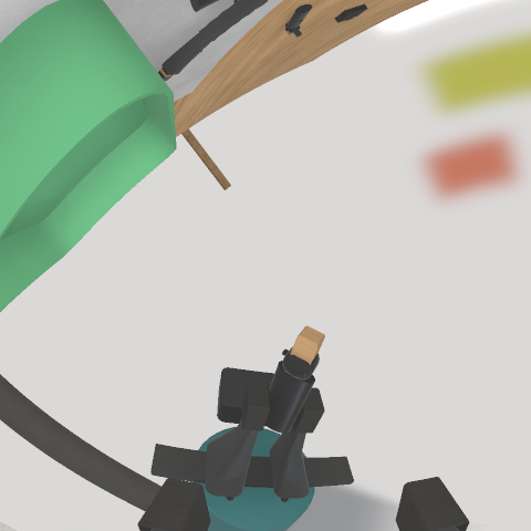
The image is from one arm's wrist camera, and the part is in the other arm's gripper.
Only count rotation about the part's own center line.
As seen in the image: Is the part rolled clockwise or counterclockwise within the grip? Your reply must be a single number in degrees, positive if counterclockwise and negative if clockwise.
-32
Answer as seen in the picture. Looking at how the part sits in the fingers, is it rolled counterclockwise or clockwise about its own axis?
clockwise
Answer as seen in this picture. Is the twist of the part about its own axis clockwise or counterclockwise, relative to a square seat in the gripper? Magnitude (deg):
clockwise, 32°
